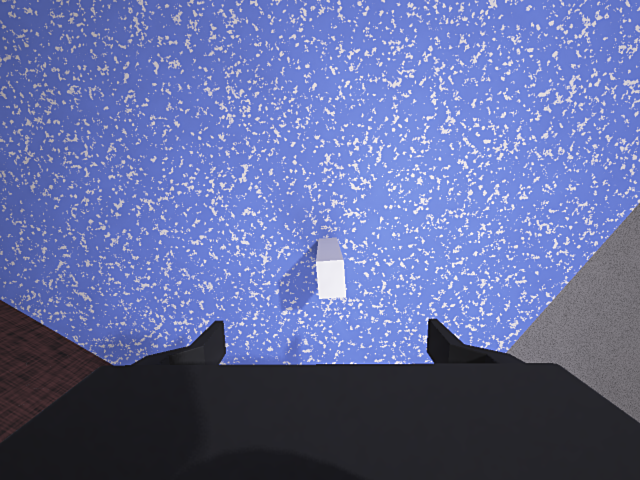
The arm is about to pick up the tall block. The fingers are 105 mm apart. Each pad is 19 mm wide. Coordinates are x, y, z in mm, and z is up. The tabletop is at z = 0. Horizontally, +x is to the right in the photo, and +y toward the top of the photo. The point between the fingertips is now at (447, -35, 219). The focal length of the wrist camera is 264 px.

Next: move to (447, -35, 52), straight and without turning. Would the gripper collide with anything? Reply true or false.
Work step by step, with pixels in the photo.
Path of the gripper's tip: (325, 336) to (324, 258)
Height above the table: 219 mm to 52 mm
After 145 mm, the body of the gripper hits the tall block at (345, 286).
Answer: true

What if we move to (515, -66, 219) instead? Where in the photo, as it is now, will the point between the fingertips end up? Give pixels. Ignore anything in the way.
(452, 391)

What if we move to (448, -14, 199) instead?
(327, 285)

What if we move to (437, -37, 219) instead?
(307, 341)
